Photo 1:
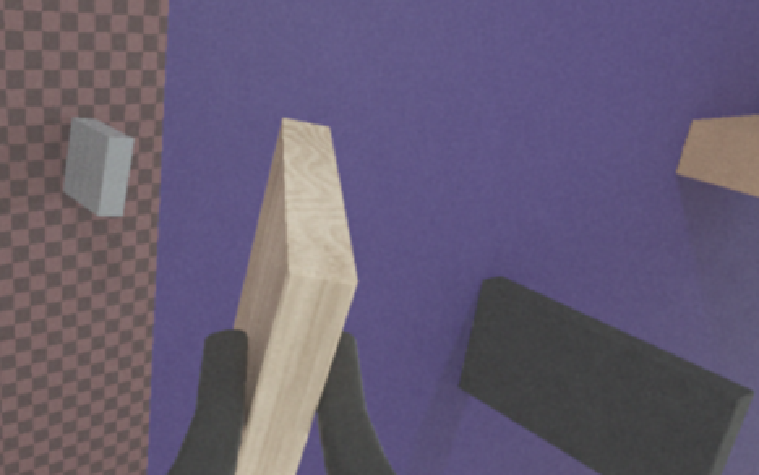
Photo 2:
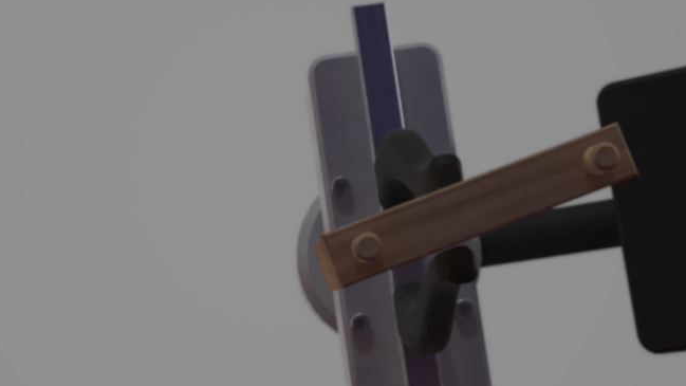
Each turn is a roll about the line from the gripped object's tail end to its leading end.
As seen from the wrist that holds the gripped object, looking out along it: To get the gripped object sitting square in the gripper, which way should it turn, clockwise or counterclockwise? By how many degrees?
13° counterclockwise
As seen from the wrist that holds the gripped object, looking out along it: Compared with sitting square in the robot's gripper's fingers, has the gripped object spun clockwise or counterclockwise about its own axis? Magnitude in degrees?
13° clockwise
